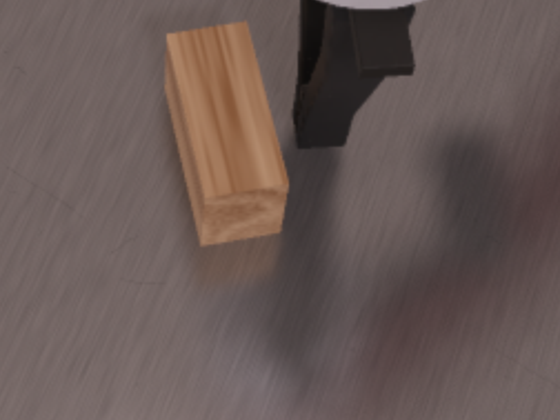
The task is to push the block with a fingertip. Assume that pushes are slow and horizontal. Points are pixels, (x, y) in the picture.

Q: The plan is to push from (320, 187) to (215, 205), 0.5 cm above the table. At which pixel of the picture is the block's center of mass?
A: (223, 133)

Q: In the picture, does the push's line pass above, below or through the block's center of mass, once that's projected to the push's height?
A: Below it

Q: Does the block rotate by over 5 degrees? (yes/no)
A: yes
